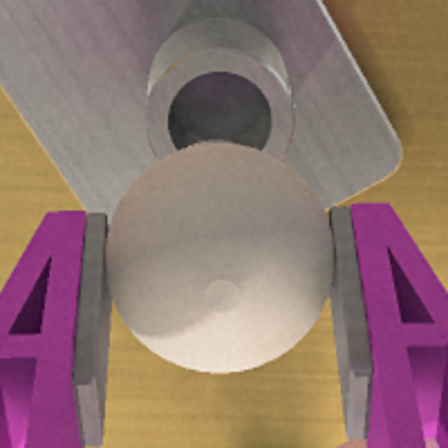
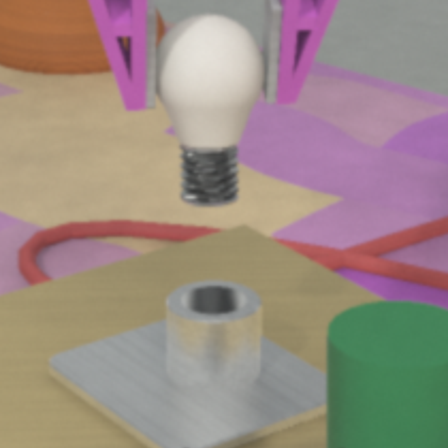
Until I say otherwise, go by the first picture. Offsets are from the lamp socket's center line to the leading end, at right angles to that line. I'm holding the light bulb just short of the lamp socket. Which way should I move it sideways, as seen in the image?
Right.

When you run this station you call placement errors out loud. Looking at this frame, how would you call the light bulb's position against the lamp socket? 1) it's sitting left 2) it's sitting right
1

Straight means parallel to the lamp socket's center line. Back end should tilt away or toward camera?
away

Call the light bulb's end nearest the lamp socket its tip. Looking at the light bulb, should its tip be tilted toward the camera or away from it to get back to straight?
toward
